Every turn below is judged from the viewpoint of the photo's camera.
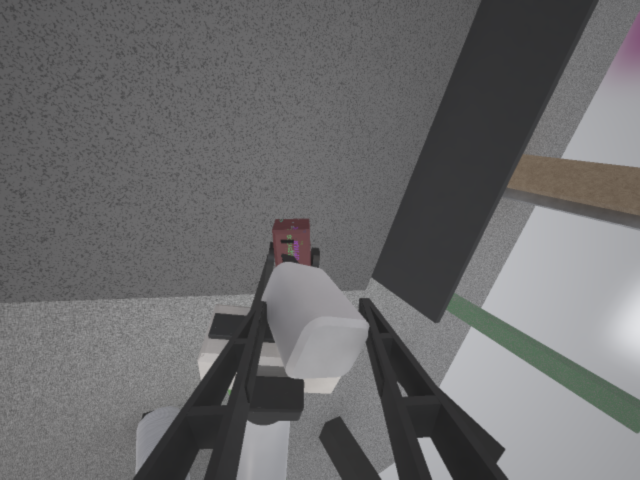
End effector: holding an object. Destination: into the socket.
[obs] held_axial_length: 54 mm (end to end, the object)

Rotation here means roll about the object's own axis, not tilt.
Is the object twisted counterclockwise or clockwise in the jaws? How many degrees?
26° clockwise

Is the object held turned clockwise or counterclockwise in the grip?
Clockwise
